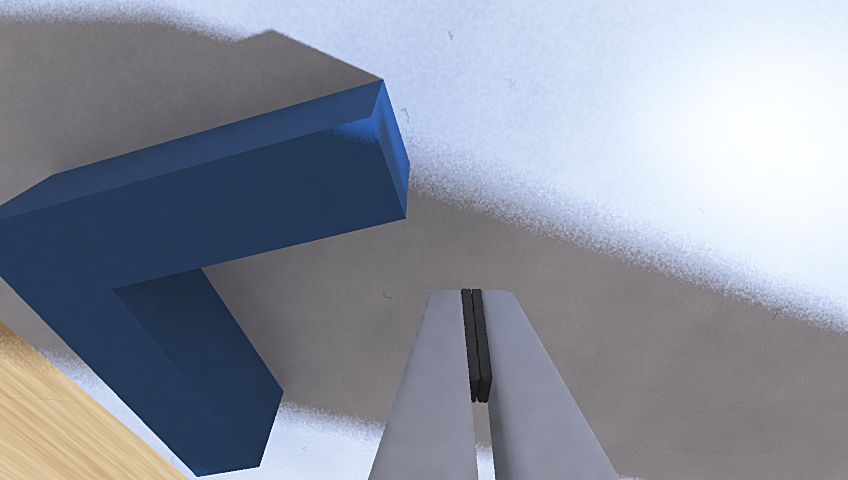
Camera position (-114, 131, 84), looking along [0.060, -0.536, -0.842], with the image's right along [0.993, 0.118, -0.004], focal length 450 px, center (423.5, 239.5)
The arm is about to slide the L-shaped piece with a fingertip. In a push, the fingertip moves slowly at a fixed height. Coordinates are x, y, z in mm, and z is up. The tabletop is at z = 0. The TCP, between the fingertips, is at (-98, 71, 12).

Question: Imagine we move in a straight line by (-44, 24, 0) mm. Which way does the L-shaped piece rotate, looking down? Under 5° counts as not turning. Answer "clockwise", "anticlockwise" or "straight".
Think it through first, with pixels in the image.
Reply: The push goes from (469, 300) to (243, 172).
In the image, it goes mostly left.
The center of mass is at (195, 277).
The push's line passes above the center of mass.
Pushing left, above the center of mass, turns it counterclockwise.
Answer: anticlockwise

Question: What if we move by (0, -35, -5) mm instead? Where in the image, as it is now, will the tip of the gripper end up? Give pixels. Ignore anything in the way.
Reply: (444, 389)

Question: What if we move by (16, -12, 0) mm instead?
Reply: (528, 348)
